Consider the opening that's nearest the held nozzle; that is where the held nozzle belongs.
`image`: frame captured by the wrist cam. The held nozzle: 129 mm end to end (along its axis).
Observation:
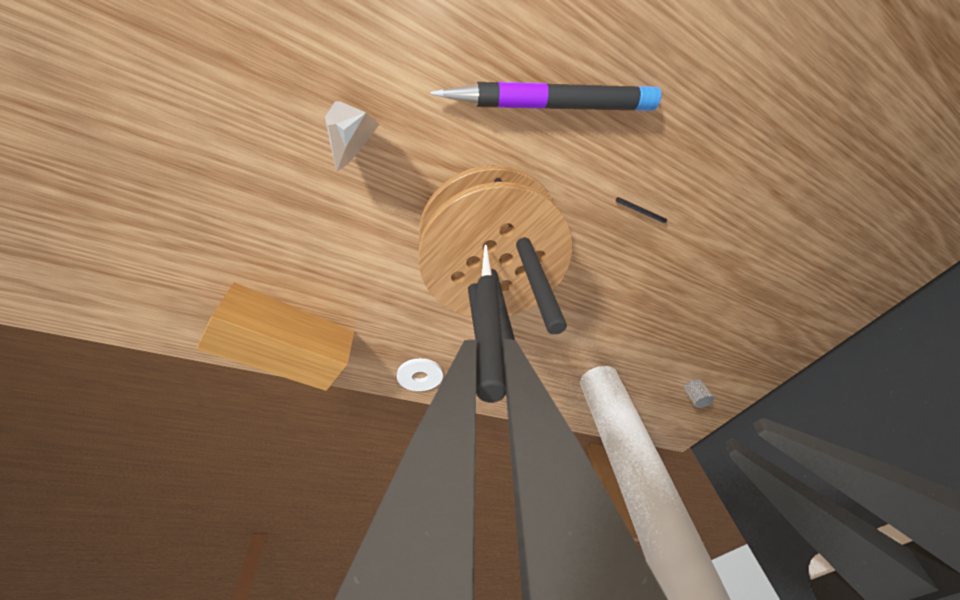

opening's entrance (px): (489, 246)
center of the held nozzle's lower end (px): (485, 246)
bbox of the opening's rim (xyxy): [482, 239, 497, 253]
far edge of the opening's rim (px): (491, 252)
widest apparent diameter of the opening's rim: 15 px
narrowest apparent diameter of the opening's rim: 13 px
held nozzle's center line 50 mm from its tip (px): (487, 282)
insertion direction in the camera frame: [-0.12, -0.63, 0.77]
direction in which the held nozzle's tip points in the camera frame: [0.00, -0.49, 0.87]
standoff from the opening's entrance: 3.6 mm
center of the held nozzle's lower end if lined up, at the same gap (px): (490, 249)
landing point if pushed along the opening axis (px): (485, 243)
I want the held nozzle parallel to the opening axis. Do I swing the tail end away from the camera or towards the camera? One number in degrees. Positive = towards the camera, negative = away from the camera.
-11
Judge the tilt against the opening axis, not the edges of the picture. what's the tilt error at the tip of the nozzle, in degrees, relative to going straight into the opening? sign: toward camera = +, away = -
-11°
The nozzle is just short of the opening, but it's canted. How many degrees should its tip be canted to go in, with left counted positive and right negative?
+4°
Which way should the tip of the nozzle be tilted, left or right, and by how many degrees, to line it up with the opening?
Left, 4 degrees
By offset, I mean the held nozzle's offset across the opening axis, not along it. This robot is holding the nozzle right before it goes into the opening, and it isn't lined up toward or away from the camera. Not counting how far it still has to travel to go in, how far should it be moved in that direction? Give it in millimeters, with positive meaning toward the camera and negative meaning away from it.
-3.4 mm
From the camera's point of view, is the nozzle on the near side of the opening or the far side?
The near side.
